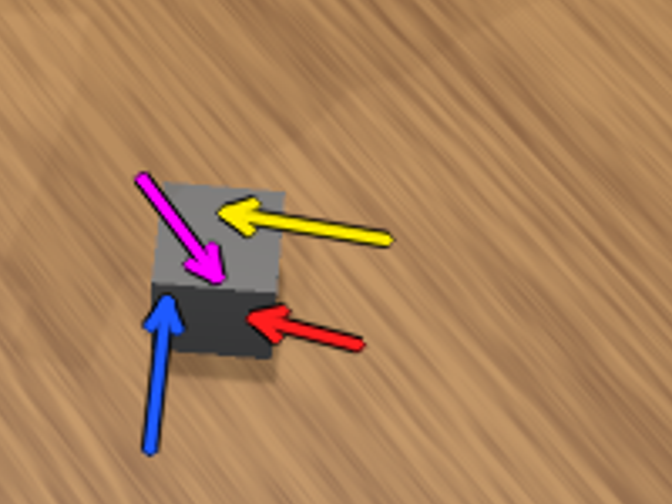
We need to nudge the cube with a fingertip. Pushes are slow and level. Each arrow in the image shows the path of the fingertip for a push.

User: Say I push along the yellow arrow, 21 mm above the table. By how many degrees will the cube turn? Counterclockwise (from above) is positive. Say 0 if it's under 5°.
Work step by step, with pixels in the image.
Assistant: The push goes from (386, 239) to (225, 212).
In the image, it goes mostly left.
The center of mass is at (217, 271). Projected to the push's height, it's at (217, 263).
The push's line passes above the center of mass.
Pushing left, above the center of mass, turns it counterclockwise.
Answer: 41
